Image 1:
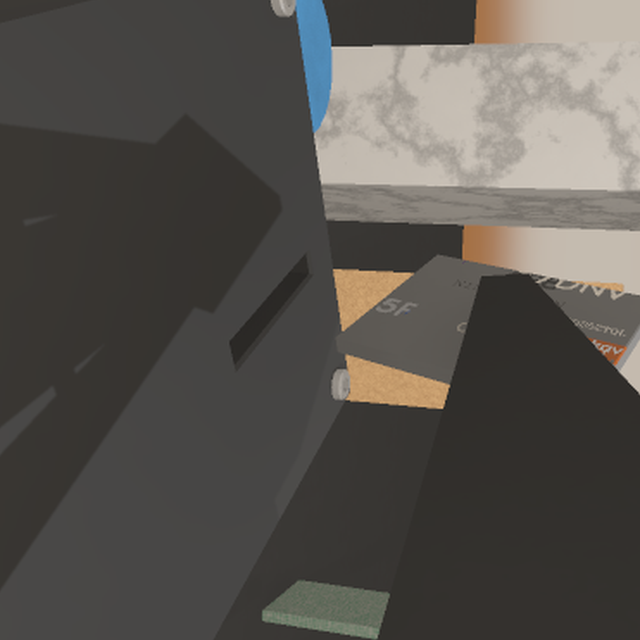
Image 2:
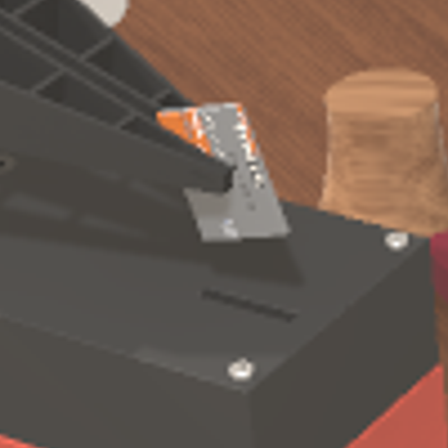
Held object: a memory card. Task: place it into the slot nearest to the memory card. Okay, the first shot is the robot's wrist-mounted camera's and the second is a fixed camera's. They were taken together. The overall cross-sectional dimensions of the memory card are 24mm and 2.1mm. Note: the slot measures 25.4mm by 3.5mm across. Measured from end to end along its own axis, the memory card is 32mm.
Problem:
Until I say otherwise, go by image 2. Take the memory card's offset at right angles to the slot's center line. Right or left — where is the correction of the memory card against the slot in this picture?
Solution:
Left

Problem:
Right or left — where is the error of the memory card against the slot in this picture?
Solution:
Right

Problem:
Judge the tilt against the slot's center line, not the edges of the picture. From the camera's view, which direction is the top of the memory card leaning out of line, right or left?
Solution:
Left

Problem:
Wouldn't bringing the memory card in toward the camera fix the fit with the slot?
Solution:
Yes

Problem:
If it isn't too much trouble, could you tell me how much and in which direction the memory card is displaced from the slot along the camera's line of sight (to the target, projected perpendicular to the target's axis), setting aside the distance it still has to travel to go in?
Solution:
2 mm away from the camera

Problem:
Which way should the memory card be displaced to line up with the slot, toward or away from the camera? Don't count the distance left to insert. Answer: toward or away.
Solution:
toward

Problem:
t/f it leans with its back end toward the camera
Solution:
false

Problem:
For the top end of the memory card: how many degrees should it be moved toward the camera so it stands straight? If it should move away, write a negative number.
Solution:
+11.2°

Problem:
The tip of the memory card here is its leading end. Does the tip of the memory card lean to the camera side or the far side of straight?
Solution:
It leans to the camera side, by 11.2°.
